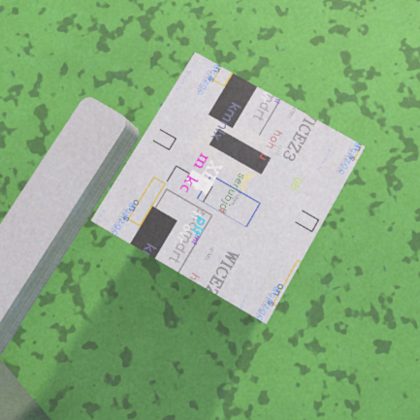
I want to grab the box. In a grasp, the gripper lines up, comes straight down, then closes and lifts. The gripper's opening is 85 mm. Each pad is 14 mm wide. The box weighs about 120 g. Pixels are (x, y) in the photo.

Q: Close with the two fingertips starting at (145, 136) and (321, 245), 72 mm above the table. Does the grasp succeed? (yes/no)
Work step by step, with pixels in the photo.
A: Way in: clear.
The fingers overlap it by 17 mm from their tips.
Width at the pads: 72 mm
Once gripped, the pads press on it head-on.
Weight: about 120 g
Center of mass: (236, 195), 1 mm horizontally from the middle of where it's gripped
The pads can hold that.
Answer: yes
